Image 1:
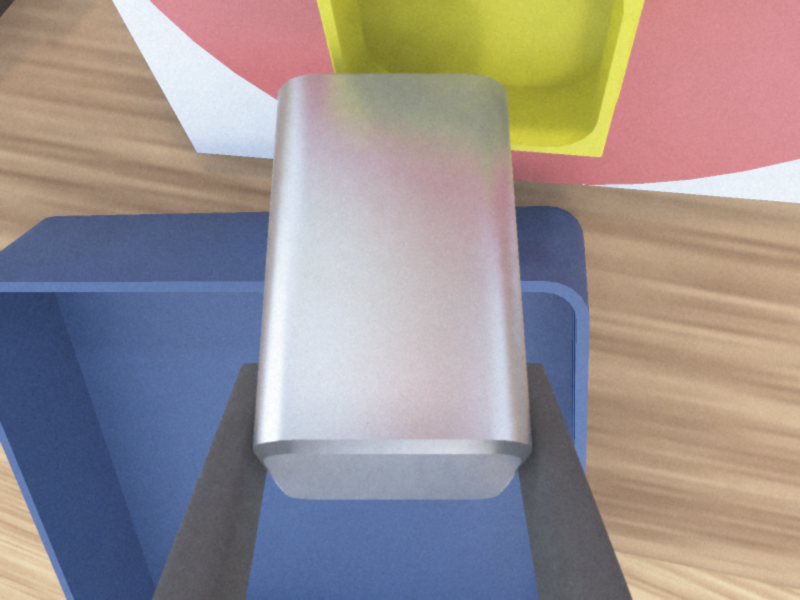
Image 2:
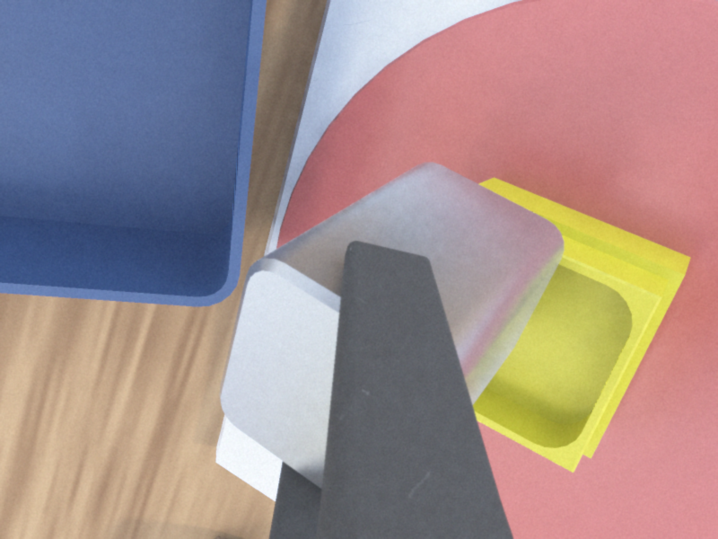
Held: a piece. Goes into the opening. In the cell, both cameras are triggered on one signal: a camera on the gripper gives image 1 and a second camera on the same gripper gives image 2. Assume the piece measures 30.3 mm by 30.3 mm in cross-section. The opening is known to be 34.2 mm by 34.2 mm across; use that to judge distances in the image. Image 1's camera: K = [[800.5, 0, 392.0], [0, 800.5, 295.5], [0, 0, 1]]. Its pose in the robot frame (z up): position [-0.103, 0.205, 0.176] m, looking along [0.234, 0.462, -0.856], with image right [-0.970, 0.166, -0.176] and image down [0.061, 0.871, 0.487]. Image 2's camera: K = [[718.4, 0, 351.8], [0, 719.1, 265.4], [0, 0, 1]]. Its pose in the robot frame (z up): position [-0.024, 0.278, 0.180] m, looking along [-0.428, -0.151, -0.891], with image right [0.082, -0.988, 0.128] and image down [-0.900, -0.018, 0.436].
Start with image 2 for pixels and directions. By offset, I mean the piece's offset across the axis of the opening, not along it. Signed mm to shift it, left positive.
-9.7 mm
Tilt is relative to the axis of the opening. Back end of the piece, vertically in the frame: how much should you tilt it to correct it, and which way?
9°, up
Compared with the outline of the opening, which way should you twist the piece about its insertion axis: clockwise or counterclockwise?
Twist it counterclockwise.
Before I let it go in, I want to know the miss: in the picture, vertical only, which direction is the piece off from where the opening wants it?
Up
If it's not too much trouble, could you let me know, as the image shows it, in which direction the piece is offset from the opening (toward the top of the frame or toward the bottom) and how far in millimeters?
Toward the top of the frame, 14.9 mm
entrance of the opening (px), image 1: (472, 65)
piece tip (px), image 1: (392, 136)
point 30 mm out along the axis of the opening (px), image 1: (442, 276)
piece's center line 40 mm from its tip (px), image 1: (392, 405)
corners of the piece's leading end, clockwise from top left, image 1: (283, 73), (501, 73), (479, 187), (305, 187)
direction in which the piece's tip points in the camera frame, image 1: [0.00, -0.92, 0.40]
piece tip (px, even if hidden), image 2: (463, 260)
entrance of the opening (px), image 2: (515, 342)
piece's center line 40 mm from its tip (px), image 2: (352, 365)
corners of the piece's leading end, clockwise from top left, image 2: (423, 159), (566, 233), (502, 356), (378, 282)
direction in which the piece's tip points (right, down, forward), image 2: [0.51, -0.37, 0.78]
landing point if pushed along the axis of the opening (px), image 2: (468, 257)
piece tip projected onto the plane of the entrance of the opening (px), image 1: (395, 122)
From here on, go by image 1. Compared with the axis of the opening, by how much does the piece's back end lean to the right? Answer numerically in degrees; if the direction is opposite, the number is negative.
+9
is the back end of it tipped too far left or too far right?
right
